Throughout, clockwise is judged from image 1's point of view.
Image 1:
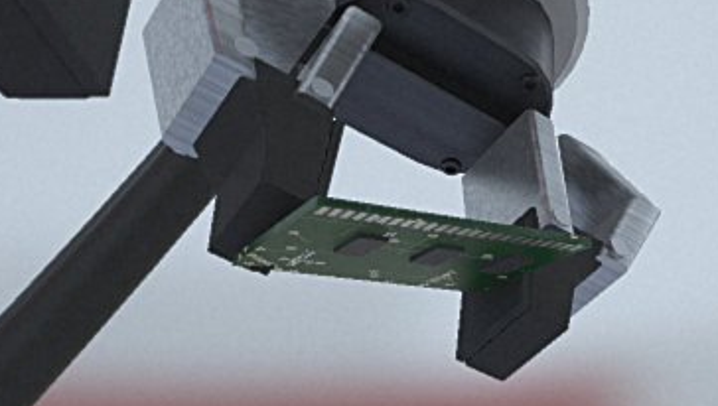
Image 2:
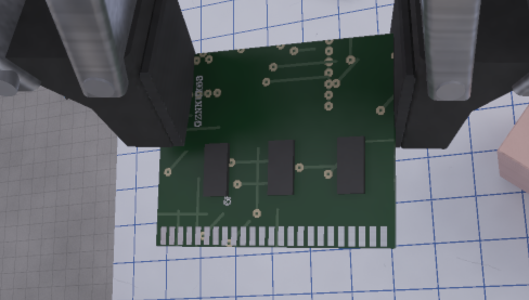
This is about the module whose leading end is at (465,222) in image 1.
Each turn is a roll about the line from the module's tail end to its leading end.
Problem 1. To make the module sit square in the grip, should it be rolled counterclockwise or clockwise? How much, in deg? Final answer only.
Clockwise, 18°
